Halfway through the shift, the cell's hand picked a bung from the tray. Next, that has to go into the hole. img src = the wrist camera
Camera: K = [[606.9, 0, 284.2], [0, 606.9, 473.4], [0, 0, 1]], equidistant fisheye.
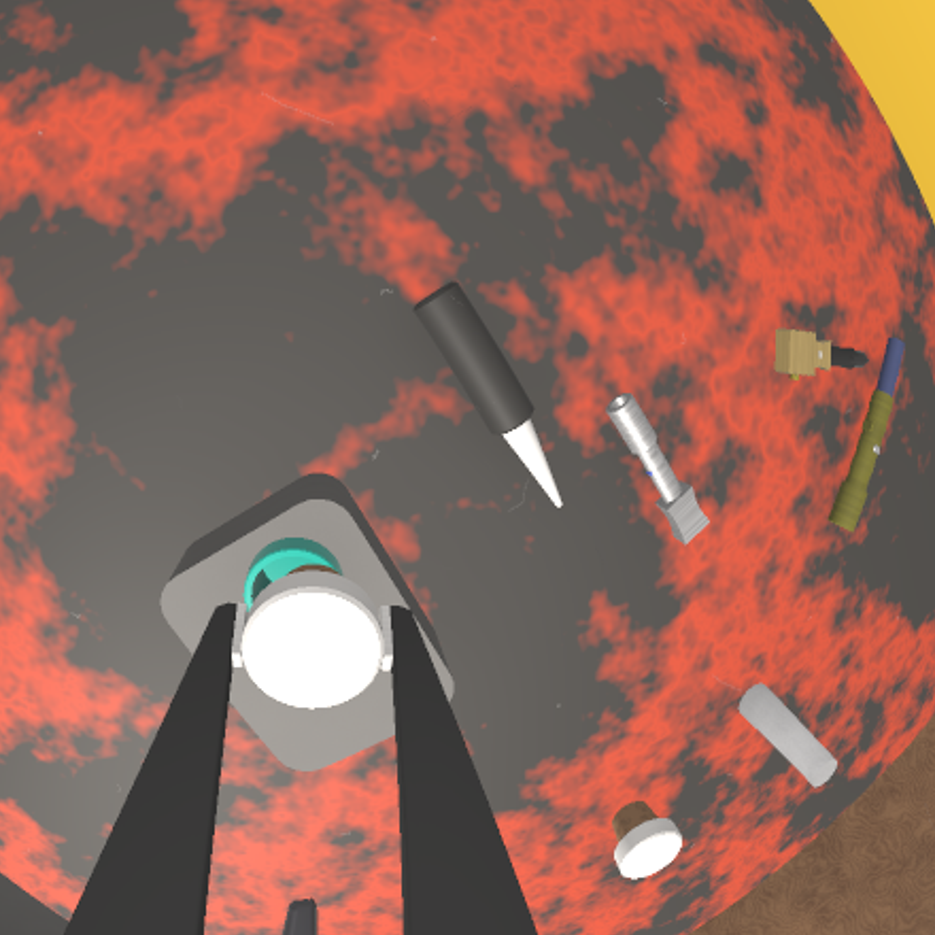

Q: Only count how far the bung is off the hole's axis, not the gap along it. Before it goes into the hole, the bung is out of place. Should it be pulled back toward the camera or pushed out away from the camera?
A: Pushed out
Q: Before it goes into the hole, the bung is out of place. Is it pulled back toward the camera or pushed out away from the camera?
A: Pulled back
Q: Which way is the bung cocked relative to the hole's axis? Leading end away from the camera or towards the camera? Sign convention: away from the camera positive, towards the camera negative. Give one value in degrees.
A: 0
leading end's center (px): [313, 597]
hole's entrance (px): [293, 596]
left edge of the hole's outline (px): [251, 593]
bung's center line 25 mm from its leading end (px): [312, 644]
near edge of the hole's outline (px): [295, 556]
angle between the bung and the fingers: 26°
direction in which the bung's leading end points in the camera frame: [0.05, -0.24, 0.97]
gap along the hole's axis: 3 mm
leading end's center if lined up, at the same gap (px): [293, 600]
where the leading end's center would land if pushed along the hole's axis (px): [313, 592]
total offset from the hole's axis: 5 mm
